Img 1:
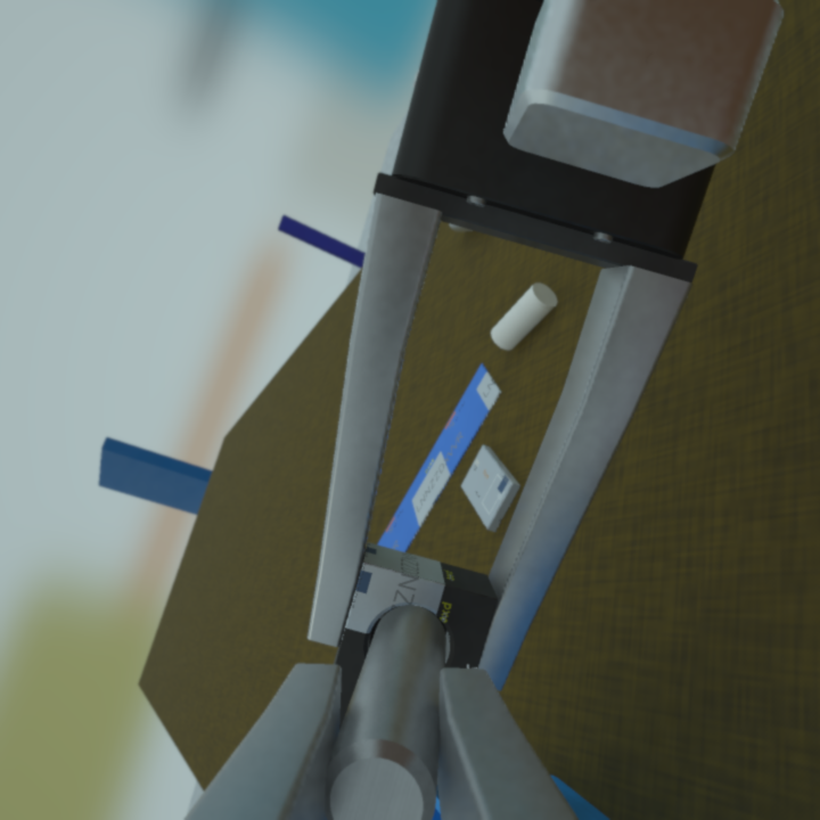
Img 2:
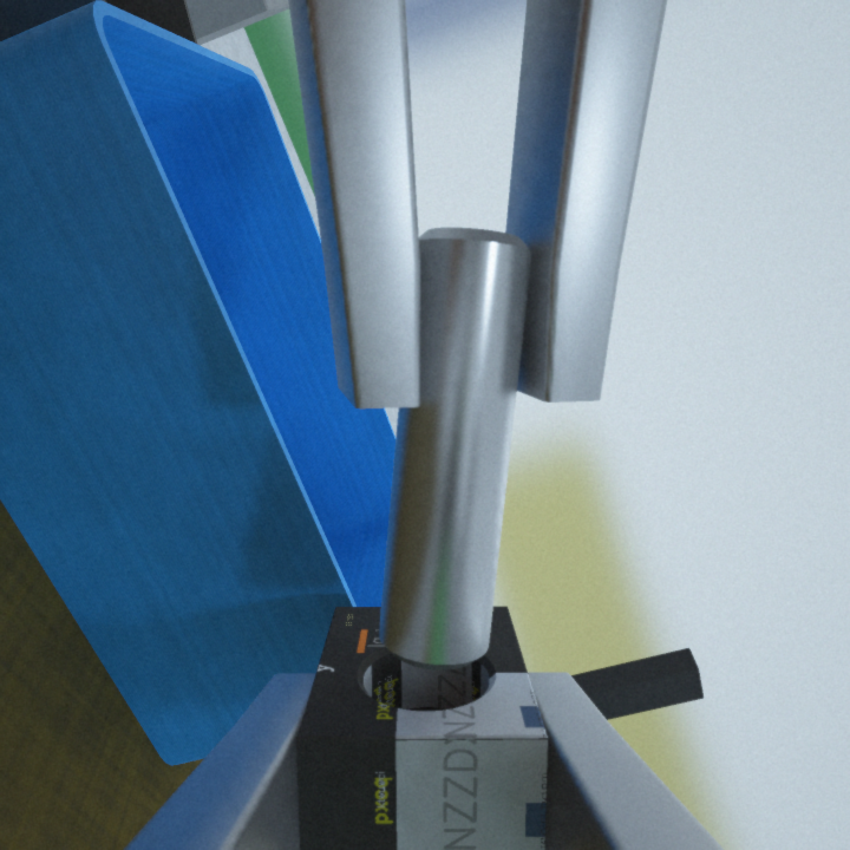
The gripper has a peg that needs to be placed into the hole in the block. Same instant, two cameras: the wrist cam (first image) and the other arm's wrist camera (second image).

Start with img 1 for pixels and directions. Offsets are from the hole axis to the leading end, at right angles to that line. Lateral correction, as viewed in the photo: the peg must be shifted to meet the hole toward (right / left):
Left

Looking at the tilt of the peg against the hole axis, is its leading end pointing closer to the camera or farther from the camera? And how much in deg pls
farther, 1°

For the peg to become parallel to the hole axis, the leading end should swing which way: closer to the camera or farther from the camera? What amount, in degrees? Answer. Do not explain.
closer, 1°

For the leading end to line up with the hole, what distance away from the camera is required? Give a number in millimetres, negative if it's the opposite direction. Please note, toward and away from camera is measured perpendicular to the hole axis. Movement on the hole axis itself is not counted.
6

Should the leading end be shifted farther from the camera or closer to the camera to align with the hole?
farther

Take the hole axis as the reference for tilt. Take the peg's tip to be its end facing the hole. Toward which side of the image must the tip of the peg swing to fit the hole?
Left

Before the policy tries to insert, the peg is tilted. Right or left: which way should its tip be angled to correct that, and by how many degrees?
Left, 5 degrees
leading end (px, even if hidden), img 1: [411, 638]
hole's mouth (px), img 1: [409, 647]
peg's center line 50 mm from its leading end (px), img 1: [390, 735]
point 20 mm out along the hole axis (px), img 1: [410, 679]
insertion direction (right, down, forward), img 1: [-0.01, -0.04, 1.00]
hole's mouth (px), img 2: [426, 671]
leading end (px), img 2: [432, 648]
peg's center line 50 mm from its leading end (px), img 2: [460, 364]
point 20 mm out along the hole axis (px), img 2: [426, 568]
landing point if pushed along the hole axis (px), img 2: [432, 687]
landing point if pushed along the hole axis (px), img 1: [410, 627]

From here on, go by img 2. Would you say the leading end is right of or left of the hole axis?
right

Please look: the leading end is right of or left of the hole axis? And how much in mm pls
right, 1 mm
